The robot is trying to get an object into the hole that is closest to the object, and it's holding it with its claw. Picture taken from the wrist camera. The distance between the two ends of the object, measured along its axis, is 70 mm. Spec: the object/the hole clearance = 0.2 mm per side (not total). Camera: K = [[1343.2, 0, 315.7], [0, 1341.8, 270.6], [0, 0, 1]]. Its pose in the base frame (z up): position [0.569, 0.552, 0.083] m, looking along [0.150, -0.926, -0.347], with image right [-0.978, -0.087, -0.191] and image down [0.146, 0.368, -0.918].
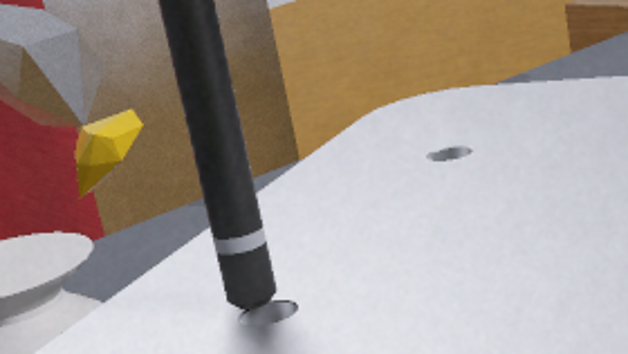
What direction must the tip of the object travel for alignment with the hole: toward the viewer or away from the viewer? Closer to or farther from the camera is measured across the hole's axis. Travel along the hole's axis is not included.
Toward
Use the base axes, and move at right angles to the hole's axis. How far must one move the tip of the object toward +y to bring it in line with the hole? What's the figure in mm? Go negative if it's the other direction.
2.1
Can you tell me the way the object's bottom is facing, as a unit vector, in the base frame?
[-0.01, 0.04, -1.00]
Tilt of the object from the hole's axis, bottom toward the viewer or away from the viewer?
Toward
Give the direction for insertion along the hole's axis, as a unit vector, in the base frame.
[0.00, 0.00, -1.00]
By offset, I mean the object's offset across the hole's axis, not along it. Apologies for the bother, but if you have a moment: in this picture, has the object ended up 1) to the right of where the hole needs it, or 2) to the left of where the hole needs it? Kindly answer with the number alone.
2
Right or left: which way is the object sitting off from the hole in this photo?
left
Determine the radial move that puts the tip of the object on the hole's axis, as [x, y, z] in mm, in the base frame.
[-1.5, 2.1, 0.0]
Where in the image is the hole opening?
[268, 312]
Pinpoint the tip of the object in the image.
[253, 303]
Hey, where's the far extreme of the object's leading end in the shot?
[252, 297]
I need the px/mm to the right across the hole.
12.1
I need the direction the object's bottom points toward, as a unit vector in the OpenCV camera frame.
[0.19, 0.93, 0.31]
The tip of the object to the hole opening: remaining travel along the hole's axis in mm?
0.2 mm
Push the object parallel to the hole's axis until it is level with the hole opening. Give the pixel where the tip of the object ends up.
[254, 305]
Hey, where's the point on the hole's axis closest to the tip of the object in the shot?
[268, 310]
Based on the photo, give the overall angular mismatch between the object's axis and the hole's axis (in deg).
2°
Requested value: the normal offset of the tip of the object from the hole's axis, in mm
2.6 mm
